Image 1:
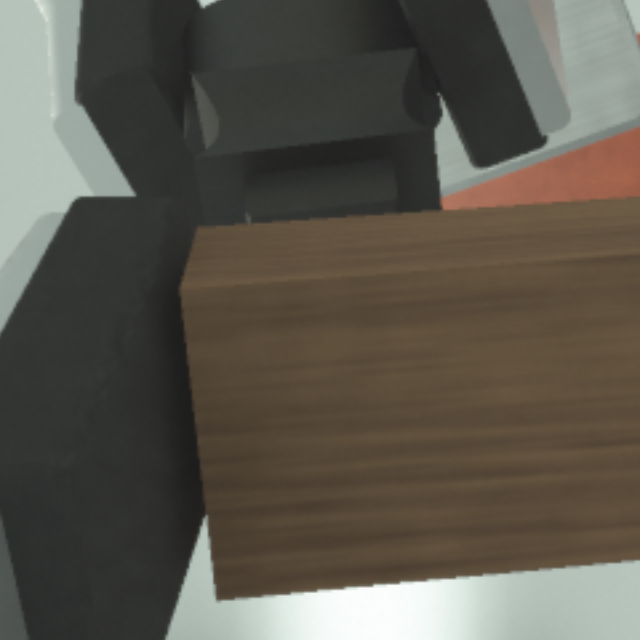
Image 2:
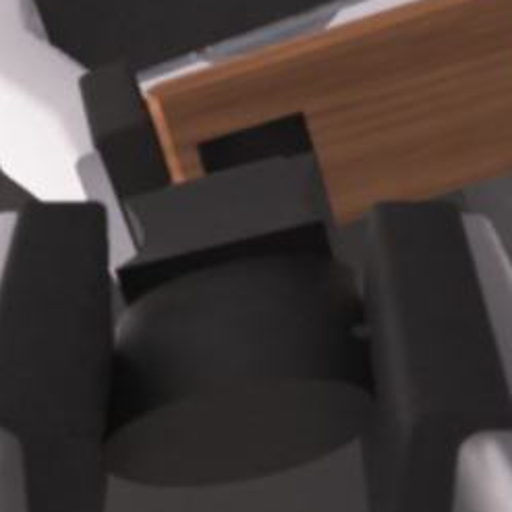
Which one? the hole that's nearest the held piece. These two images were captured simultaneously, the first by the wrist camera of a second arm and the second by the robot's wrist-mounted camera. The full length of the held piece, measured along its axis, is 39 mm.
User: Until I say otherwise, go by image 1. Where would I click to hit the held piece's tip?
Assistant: (329, 251)

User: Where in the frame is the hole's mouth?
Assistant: (358, 333)

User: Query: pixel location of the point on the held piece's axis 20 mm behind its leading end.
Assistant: (314, 123)

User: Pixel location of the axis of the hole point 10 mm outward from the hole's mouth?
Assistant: (357, 293)

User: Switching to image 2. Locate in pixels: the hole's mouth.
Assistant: (261, 167)

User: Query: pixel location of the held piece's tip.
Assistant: (236, 206)

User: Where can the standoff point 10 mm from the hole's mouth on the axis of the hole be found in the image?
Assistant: (257, 179)

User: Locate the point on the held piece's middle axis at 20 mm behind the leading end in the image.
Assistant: (236, 309)

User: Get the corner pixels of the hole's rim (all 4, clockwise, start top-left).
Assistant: (194, 143), (302, 110), (327, 192), (220, 224)

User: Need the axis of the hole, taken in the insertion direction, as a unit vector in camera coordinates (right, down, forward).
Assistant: [0.11, -0.21, 0.97]

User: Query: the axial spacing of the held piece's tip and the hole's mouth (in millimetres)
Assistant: 18.9

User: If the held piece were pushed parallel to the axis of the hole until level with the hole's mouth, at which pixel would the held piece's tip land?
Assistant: (246, 181)

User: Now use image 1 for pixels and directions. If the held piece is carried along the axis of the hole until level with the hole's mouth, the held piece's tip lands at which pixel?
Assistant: (327, 322)

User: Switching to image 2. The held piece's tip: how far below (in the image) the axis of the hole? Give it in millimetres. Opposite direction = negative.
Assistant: 1.6

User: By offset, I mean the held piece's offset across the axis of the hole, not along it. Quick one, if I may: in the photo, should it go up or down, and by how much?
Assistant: Up, 1.6 mm

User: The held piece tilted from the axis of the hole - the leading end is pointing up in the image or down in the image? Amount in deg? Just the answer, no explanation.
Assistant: 19 deg up

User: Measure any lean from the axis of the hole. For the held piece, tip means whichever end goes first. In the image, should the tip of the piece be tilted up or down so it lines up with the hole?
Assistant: down

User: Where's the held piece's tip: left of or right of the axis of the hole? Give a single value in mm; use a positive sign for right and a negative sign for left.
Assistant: -1.7

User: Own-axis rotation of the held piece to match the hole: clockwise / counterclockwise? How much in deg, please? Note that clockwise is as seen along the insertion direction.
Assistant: 3 deg counterclockwise

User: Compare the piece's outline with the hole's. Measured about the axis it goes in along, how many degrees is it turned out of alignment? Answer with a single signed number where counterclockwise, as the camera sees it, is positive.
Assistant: -3 degrees

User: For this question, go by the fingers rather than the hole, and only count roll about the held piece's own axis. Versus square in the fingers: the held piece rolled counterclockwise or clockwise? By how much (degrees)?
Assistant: 16 deg counterclockwise

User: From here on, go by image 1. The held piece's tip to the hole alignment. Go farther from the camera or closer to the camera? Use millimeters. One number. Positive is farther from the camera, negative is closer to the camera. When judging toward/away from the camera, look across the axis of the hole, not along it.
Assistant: 0.8
